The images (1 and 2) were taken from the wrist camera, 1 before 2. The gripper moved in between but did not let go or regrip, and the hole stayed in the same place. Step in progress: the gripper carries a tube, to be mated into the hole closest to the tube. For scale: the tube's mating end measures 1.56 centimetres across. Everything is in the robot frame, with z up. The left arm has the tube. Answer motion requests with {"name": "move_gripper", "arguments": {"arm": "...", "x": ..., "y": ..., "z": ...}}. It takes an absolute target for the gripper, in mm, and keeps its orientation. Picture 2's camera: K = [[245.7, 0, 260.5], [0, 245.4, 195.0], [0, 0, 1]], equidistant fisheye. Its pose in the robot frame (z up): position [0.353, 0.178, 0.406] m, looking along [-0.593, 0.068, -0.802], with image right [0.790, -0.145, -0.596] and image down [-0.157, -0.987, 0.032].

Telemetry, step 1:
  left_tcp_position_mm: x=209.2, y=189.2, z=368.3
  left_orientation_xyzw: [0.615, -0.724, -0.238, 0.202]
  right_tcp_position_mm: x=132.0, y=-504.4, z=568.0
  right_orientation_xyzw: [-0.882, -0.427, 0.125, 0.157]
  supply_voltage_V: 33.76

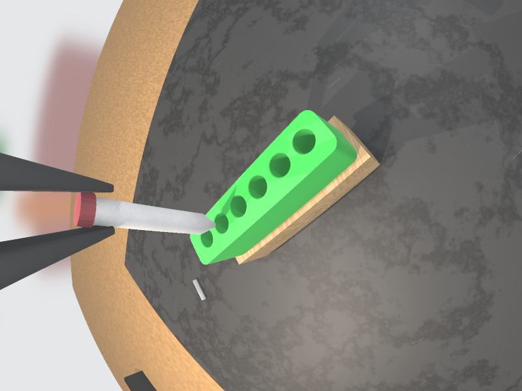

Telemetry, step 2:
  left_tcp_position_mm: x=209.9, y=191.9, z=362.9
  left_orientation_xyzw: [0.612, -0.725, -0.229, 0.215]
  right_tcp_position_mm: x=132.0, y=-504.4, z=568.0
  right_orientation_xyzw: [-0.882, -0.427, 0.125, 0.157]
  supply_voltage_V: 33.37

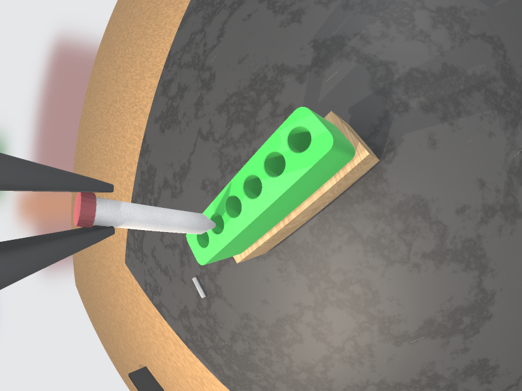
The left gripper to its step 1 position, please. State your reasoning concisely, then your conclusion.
Now at x=209.9, y=191.9, z=362.9
Move by x=-0.7, y=-2.7, z=5.4
x: 209.9 - 0.7 = 209.2
y: 191.9 - 2.7 = 189.2
z: 362.9 + 5.4 = 368.3
Answer: {"name": "move_gripper", "arguments": {"arm": "left", "x": 209.2, "y": 189.2, "z": 368.3}}
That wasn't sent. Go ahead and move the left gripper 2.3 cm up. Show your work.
Now at x=209.9, y=191.9, z=362.9
Move by x=0.0, y=0.0, z=23.0
x: 209.9 + 0.0 = 209.9
y: 191.9 + 0.0 = 191.9
z: 362.9 + 23.0 = 385.9
Answer: {"name": "move_gripper", "arguments": {"arm": "left", "x": 209.9, "y": 191.9, "z": 385.9}}
